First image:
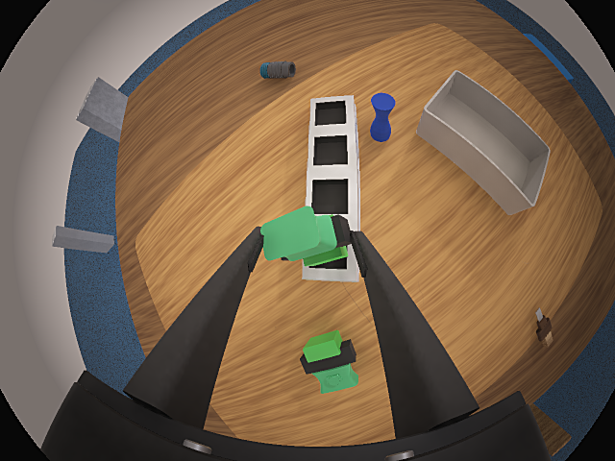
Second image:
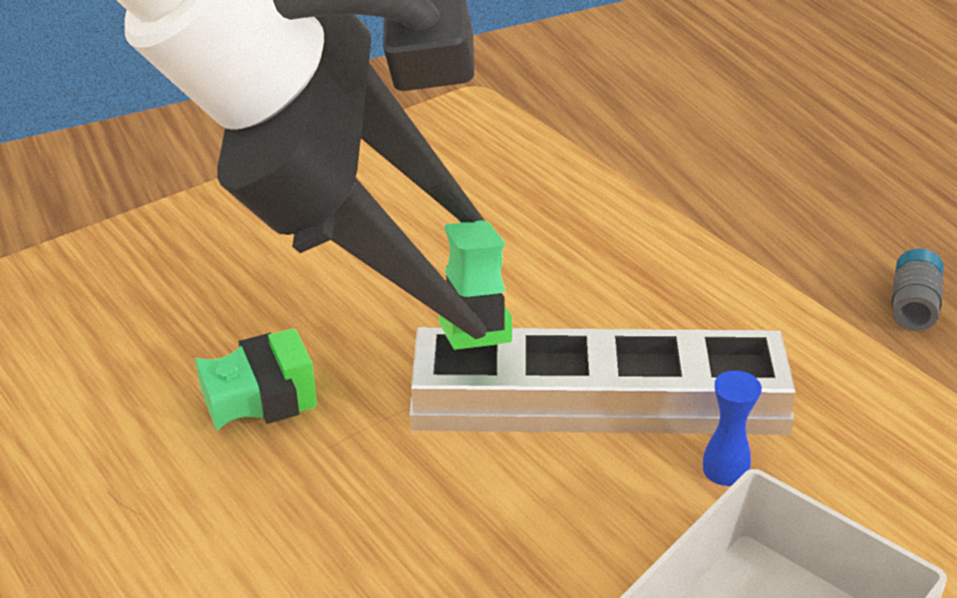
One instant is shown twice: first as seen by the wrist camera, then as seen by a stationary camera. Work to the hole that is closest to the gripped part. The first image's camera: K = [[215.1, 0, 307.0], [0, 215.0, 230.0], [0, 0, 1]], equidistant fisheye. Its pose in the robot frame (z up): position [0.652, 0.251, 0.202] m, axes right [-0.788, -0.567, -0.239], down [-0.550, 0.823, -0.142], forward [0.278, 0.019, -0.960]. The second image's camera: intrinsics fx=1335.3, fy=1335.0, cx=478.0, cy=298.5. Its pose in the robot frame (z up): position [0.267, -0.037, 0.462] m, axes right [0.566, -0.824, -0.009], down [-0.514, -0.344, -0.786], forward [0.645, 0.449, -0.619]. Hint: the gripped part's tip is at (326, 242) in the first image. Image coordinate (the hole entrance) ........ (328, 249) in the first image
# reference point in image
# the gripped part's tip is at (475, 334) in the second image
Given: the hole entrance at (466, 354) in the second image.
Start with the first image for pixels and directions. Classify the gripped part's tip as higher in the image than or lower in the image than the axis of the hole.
higher
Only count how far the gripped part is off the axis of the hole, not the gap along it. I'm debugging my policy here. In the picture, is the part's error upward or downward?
Upward
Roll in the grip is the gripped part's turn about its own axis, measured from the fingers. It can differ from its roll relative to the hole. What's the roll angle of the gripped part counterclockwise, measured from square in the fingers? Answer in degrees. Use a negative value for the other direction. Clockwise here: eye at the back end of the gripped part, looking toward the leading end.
17
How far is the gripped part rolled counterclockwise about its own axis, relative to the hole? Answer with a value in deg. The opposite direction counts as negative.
16
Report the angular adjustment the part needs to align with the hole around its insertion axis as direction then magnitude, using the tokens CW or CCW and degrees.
CW 16
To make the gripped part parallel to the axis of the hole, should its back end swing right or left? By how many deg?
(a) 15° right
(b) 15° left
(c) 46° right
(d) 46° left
a
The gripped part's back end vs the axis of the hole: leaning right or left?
left
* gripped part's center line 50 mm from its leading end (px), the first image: (289, 234)
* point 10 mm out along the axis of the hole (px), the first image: (326, 248)
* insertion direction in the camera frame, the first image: [0.24, 0.14, 0.96]
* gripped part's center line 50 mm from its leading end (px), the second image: (474, 239)
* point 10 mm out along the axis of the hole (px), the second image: (465, 338)
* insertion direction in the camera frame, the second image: [0.01, 0.79, 0.62]
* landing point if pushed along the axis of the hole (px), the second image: (475, 355)
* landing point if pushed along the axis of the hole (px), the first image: (328, 243)
